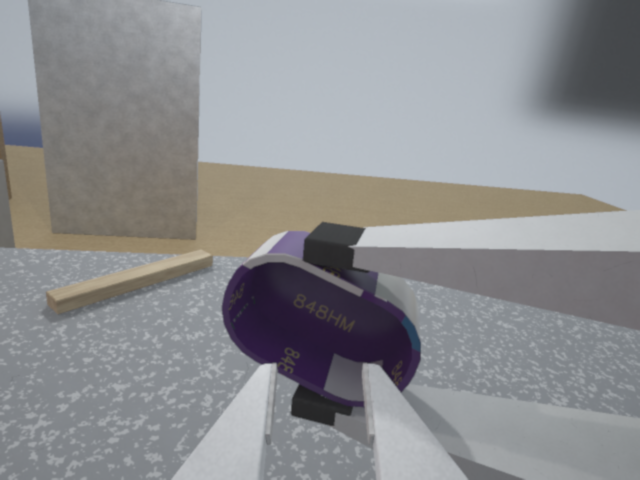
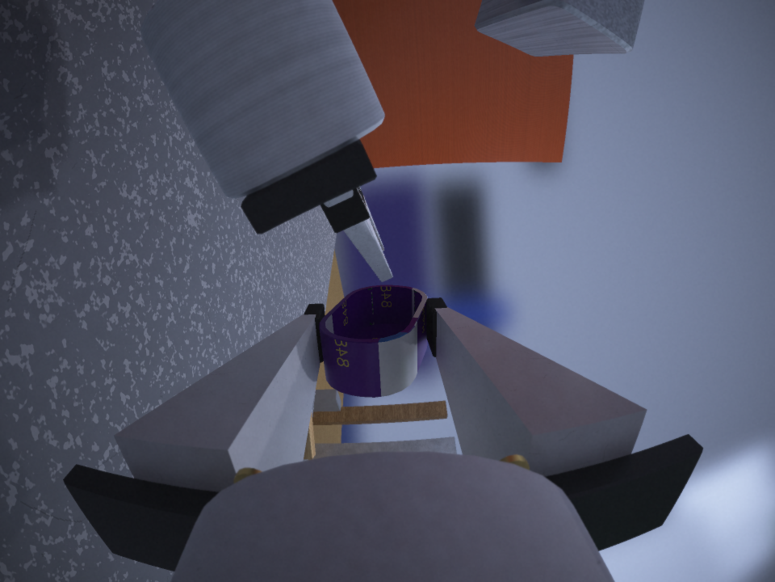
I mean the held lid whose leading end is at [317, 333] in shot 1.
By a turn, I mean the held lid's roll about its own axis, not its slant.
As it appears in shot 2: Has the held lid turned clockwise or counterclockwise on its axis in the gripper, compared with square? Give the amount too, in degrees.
19 deg clockwise
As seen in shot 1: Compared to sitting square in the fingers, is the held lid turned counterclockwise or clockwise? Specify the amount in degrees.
19 deg clockwise
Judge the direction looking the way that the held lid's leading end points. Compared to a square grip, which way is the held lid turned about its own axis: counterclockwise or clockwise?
Counterclockwise
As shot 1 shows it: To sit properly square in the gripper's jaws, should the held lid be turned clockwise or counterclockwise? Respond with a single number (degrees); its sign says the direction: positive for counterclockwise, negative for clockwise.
19
